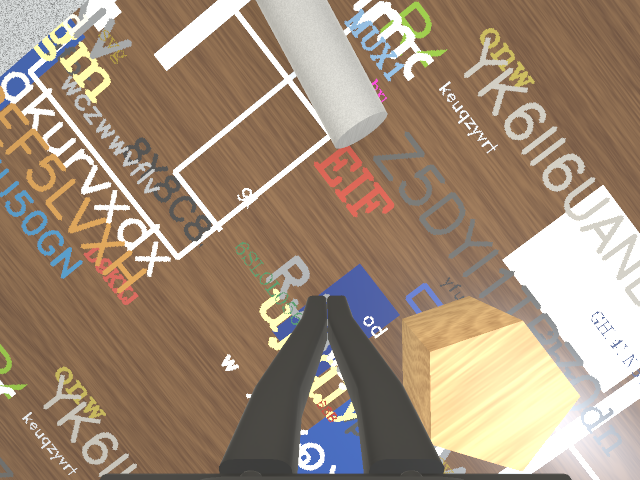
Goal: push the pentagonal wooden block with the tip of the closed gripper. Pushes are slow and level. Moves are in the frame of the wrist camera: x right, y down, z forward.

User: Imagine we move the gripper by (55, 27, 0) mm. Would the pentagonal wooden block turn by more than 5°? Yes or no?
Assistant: No

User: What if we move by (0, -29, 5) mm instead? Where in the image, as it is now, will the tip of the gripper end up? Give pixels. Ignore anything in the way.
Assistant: (326, 252)

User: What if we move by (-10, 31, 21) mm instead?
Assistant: (309, 350)

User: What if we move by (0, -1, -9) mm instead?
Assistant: (327, 311)

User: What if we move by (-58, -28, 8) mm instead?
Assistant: (220, 253)

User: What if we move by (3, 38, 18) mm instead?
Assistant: (331, 363)
